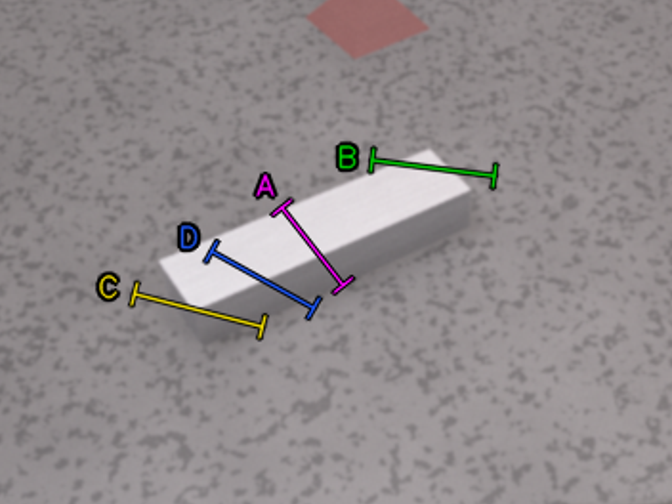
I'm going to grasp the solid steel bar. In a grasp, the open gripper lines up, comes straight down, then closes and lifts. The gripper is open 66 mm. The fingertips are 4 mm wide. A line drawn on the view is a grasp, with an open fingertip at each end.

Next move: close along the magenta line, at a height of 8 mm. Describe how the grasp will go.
It's held firmly, and lifts cleanly.
